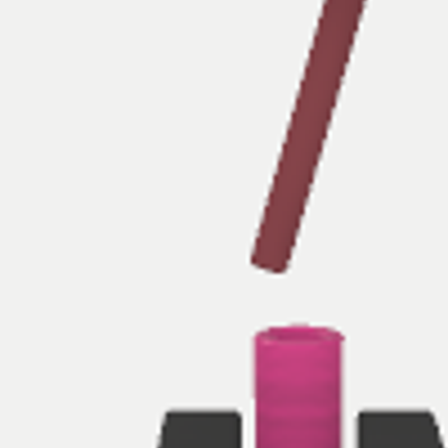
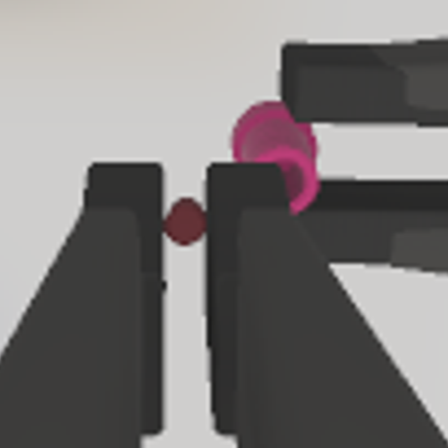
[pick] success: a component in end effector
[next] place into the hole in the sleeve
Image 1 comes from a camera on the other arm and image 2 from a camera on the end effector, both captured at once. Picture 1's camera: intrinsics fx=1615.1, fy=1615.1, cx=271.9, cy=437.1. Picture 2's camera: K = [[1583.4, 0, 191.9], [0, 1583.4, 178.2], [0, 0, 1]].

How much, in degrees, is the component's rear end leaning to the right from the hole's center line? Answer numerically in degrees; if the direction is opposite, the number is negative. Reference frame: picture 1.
16
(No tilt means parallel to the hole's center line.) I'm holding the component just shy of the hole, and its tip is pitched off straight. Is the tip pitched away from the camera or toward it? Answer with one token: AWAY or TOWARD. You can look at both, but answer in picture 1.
TOWARD
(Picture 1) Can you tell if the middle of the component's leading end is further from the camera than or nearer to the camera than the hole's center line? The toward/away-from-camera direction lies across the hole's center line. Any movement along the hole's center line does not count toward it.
Further
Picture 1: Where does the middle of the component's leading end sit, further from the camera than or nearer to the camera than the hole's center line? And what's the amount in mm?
Further, 14.4 mm
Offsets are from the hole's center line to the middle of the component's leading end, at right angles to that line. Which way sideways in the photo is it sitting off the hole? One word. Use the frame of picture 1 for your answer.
left
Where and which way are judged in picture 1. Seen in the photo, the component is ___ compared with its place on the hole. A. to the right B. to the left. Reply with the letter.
B
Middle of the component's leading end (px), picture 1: x=267, y=269
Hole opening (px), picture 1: x=298, y=334
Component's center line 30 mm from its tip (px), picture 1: x=335, y=33
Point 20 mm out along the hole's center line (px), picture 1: x=299, y=163
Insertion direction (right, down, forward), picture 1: [0.00, 0.96, 0.27]
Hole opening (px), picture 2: x=283, y=182
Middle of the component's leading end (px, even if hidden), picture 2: x=186, y=213
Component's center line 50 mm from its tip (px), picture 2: x=185, y=224
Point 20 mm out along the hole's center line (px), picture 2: x=294, y=224
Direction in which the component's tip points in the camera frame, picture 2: [0.00, 0.00, 1.00]
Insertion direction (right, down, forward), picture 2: [-0.02, -0.29, 0.96]
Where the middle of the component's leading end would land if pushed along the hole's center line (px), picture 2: x=186, y=202
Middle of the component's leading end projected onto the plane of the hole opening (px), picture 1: x=267, y=310
